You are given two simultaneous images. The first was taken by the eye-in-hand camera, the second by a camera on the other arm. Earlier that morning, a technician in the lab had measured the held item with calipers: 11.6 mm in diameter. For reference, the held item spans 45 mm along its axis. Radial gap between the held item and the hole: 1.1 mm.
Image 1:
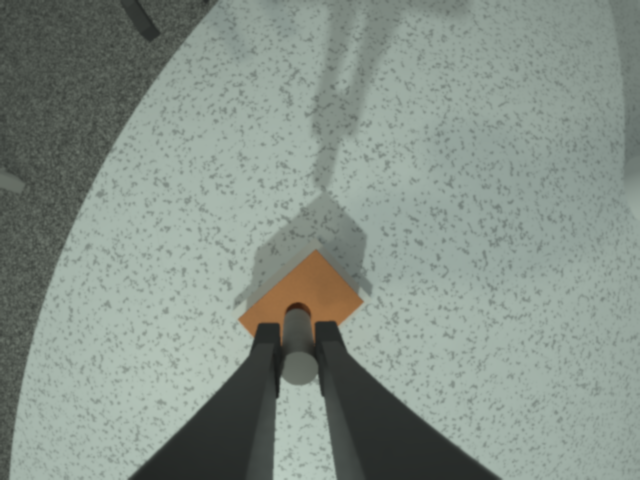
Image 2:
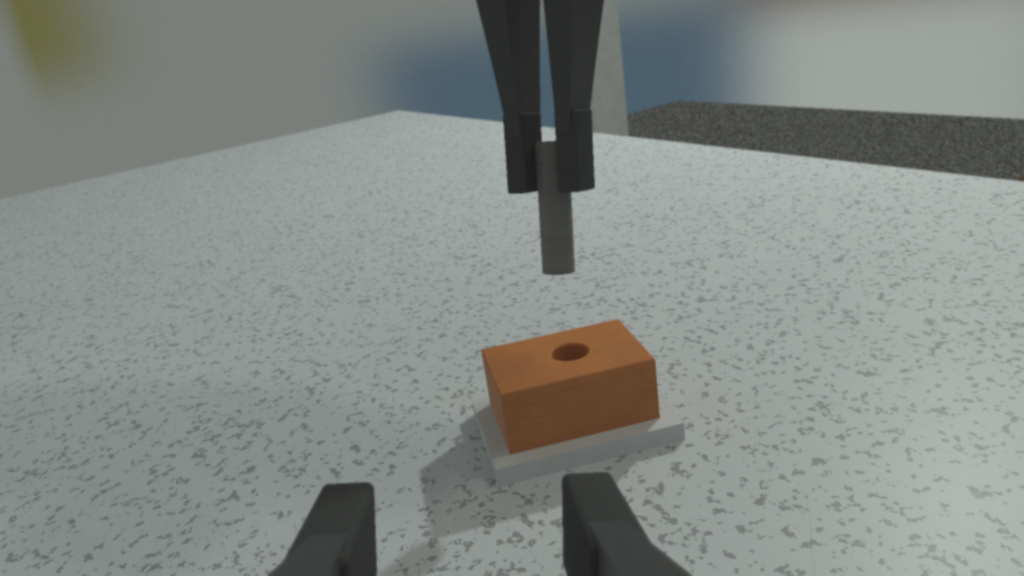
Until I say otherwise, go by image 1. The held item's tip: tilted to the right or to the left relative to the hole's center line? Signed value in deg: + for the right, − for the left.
-2
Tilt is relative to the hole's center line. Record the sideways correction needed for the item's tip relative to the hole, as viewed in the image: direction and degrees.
Right, 2°
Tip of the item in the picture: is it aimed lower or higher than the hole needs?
higher
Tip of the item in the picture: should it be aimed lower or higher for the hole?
lower
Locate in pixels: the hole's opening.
(298, 315)
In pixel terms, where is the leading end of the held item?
(297, 321)
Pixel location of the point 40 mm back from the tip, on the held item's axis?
(298, 362)
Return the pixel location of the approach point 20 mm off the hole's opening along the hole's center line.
(297, 319)
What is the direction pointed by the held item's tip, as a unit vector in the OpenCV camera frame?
[-0.08, -0.08, 0.99]
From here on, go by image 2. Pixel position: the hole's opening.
(569, 351)
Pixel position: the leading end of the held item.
(558, 272)
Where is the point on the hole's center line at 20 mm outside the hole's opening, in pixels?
(563, 301)
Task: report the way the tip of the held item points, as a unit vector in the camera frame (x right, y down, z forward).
[0.06, 0.98, 0.19]
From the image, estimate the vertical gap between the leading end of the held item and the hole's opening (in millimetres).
31.4 mm
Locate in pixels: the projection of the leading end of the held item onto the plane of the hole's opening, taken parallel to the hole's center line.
(568, 352)
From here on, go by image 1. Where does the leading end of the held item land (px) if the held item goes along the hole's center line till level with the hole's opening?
(298, 314)
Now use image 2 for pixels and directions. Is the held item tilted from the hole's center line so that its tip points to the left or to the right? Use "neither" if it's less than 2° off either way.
left
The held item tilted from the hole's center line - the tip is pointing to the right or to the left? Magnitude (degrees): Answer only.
left, 4°
